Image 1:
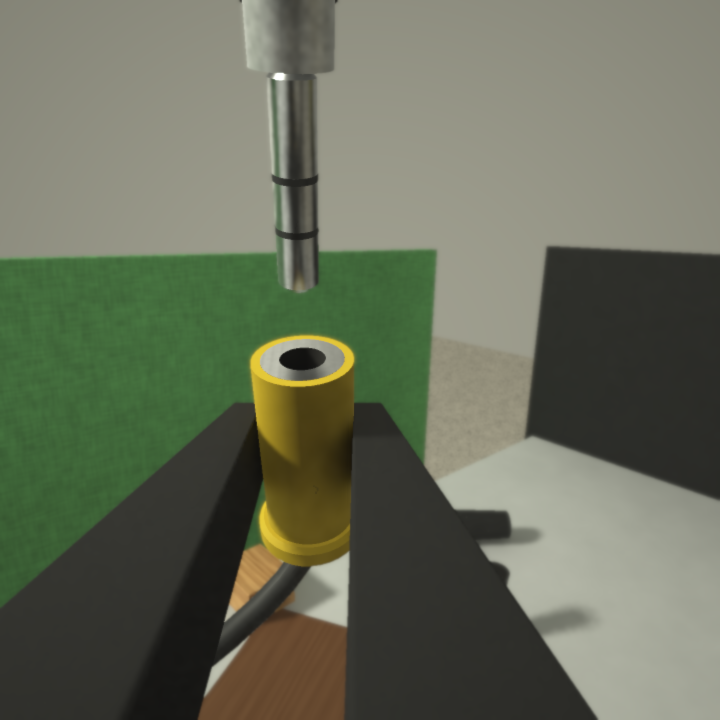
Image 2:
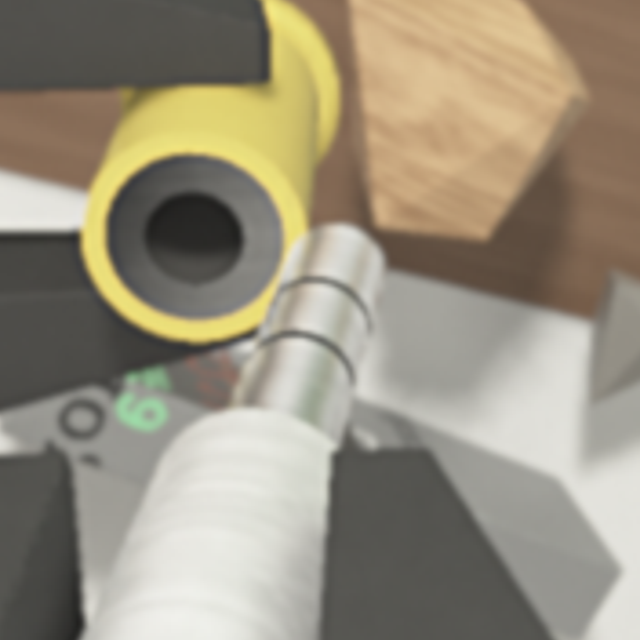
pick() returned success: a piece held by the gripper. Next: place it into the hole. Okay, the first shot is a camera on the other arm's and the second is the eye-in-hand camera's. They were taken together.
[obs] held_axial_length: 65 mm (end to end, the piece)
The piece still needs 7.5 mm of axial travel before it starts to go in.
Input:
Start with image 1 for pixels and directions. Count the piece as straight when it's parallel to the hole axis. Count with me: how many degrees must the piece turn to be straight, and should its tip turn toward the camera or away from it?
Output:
7 degrees, toward the camera.
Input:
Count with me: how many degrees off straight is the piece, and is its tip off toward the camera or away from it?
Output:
7 degrees, away from the camera.
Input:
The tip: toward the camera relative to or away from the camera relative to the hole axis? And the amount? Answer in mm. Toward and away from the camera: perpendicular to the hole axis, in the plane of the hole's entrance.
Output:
Away, 10.1 mm
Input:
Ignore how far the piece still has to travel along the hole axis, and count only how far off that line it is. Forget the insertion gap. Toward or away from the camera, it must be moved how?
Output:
Toward the camera
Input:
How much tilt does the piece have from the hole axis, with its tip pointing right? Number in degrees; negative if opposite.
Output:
-1
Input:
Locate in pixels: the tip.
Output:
[298, 286]
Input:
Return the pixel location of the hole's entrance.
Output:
[302, 358]
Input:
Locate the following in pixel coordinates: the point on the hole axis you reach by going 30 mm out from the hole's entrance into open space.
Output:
[290, 138]
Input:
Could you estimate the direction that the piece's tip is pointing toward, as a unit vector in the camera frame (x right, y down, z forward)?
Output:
[-0.04, 0.80, 0.60]
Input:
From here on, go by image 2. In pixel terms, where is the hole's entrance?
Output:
[194, 238]
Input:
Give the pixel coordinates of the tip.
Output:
[338, 264]
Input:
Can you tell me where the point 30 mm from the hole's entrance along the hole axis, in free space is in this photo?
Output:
[142, 439]
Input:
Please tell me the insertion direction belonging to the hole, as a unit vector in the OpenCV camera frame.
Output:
[-0.03, -0.40, 0.92]
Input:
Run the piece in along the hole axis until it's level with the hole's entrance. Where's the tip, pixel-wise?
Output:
[340, 223]
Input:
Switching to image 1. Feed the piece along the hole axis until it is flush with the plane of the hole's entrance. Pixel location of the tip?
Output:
[301, 328]
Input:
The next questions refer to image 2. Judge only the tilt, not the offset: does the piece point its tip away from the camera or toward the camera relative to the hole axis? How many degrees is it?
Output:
Toward, 3°
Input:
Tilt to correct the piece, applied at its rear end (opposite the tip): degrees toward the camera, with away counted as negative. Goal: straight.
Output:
3°
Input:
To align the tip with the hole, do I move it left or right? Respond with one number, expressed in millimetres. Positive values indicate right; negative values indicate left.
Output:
-9.7
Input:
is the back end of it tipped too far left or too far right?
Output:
left
